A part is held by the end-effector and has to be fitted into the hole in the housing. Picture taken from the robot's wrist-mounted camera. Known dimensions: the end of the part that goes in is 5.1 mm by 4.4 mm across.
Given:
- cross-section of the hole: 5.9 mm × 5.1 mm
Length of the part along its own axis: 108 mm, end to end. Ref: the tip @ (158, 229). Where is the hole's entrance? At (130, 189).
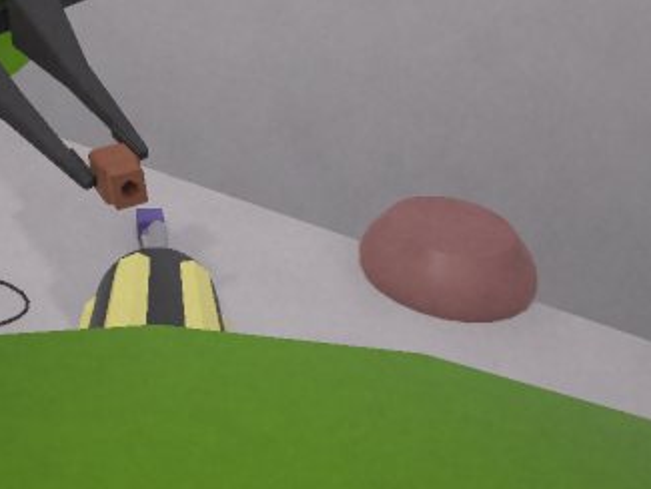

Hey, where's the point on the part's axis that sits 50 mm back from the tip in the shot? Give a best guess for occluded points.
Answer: (156, 289)

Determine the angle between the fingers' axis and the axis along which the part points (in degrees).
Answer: 0°

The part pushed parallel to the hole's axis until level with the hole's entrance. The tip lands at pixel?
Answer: (127, 192)

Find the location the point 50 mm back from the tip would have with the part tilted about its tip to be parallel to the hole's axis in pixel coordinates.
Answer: (237, 324)

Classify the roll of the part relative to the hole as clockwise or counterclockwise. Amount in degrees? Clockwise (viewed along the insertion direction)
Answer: Can't tell exactly from this view: probably between 19° clockwise and 9° counterclockwise. A closer look or another angle would help.

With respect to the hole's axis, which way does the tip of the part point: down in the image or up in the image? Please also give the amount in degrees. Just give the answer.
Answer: Down, 10°

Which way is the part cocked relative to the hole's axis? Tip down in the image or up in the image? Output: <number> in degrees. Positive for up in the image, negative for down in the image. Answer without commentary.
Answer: -10

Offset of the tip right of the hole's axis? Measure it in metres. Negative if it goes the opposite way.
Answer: -0.001

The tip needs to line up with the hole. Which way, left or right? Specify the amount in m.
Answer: Right, 0.001 m

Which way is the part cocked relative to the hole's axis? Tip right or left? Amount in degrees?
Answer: Right, 18°

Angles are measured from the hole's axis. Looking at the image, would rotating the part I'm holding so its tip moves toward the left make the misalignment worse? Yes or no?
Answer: No
